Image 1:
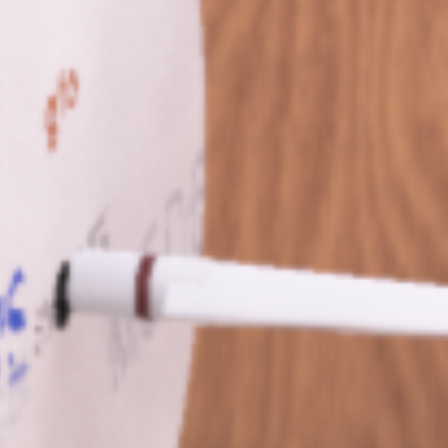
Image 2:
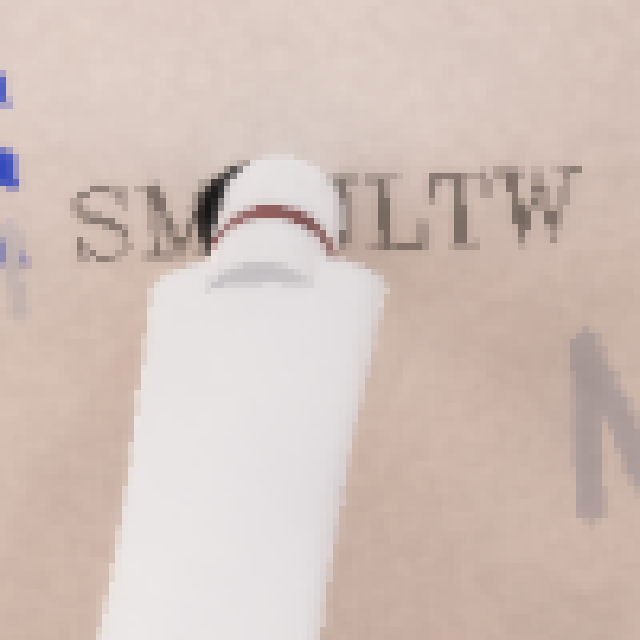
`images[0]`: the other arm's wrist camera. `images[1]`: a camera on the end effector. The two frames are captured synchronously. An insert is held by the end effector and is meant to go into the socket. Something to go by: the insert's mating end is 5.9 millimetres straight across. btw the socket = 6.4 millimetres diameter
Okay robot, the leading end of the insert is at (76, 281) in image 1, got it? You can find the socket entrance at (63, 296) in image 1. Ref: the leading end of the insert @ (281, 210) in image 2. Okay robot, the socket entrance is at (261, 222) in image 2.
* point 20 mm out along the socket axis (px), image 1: (282, 314)
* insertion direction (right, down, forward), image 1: [-0.96, -0.09, 0.28]
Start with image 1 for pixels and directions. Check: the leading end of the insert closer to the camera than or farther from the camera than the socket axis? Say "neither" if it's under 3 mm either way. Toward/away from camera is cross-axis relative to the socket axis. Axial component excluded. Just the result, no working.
neither
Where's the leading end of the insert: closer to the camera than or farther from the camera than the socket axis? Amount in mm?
farther, 1 mm
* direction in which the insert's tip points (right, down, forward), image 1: [-0.96, -0.09, 0.28]
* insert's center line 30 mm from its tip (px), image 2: (229, 520)
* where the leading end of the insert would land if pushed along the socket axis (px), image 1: (66, 281)
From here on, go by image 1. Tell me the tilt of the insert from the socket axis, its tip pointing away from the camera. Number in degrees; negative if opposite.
0
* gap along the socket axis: 1 mm
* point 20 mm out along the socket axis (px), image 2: (226, 412)
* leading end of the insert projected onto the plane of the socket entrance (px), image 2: (283, 203)
